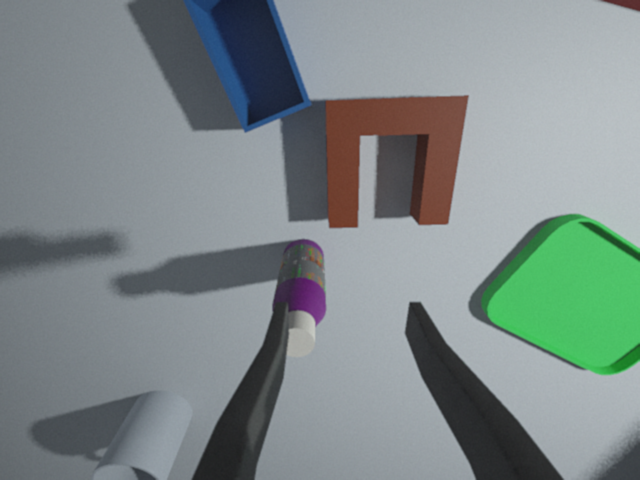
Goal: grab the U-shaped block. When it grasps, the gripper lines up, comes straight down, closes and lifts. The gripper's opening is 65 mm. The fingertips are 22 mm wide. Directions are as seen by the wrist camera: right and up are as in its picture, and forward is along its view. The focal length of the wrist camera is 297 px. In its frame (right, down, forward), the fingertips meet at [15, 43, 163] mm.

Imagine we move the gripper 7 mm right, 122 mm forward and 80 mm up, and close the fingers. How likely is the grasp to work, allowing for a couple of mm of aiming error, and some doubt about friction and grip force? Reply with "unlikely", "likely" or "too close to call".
too close to call

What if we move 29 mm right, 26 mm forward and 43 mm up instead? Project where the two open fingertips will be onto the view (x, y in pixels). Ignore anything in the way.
[338, 240] and [439, 240]

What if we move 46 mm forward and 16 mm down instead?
[295, 324] and [387, 323]

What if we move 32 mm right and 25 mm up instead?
[346, 274] and [464, 273]

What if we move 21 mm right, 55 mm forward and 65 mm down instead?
[325, 387] and [413, 386]

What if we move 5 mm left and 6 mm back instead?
[278, 321] and [400, 321]

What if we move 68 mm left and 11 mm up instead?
[164, 298] and [283, 297]

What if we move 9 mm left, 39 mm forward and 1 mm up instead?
[281, 301] and [377, 301]

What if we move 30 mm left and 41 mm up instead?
[234, 243] and [352, 243]
